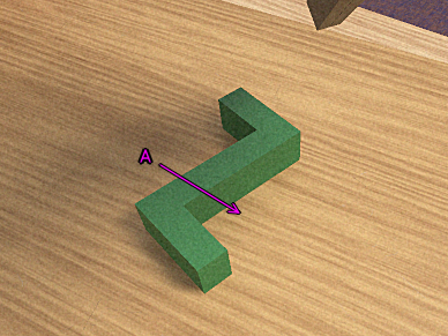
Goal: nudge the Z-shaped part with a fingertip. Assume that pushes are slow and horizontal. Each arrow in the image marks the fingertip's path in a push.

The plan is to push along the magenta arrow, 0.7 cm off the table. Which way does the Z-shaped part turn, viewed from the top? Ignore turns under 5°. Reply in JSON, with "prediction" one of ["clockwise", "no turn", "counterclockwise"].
{"prediction": "counterclockwise"}
